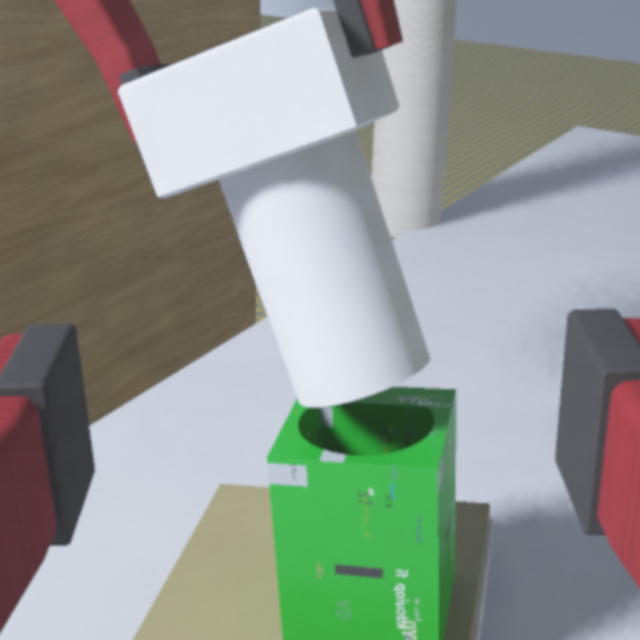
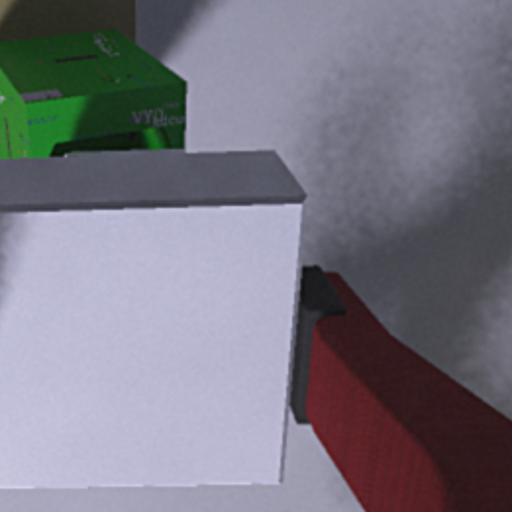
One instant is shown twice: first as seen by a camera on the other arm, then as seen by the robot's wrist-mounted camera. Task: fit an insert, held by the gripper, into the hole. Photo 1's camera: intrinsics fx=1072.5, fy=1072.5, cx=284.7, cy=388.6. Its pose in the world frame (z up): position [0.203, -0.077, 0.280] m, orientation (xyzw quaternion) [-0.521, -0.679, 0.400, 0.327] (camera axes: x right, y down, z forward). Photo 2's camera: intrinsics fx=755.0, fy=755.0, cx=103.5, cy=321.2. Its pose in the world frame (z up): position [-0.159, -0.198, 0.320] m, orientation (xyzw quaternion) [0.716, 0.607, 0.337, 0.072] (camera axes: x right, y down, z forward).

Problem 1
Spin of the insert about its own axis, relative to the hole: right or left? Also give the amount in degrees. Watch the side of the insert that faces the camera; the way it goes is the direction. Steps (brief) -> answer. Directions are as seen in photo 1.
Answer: Across its tip, its midline runs from (301,394) to (429,361)
Matched to the hole, that would run from (301,395) to (429,361)
So it's rolled about 1° left
So: 1 degree left
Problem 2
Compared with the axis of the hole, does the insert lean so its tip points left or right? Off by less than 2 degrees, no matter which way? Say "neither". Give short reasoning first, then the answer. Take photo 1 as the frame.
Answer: Tip at (364,378)
50 mm back along its center line: (306,211)
If it were straight, that would be at (357,208)
The difference has a component of 51.8 px left
At about 3.71 px/mm, that's 51.8 / 3.71 = 14.0 mm
Its rear end leans asin(14.0 / 50) = 16° that way, so its tip points right
So: right
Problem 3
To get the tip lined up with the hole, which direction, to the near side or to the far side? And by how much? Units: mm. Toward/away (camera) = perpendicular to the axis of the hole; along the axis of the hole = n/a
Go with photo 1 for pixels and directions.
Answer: 0.0 mm
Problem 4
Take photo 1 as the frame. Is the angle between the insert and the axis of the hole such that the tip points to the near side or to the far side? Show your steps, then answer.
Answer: If it were straight, the insert would be seen about 64° from end-on
It's seen about 76° from end-on
Its rear end leans 76 - 64 = 12° to the far side, so its tip points to the near side
So: near side
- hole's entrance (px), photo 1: (365,421)
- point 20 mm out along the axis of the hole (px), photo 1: (363,359)
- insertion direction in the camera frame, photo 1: [0.07, 0.89, 0.44]
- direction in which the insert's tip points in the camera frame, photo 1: [0.33, 0.92, 0.22]
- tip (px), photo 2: (126,190)
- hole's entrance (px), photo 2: (111,171)
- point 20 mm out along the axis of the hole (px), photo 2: (133,199)
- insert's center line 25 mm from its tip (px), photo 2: (126,219)
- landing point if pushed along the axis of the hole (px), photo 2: (111,171)
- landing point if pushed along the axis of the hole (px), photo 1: (365,421)
